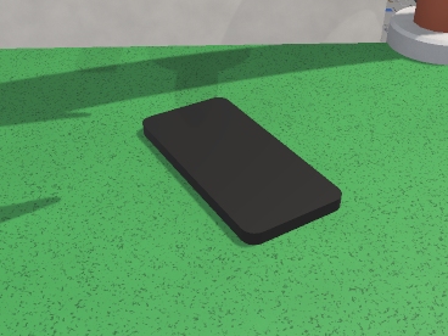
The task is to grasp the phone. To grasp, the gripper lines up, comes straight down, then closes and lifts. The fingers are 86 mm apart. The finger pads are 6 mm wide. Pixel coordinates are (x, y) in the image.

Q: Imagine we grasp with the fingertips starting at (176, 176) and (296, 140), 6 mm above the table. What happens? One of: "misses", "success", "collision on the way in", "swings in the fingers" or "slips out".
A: success
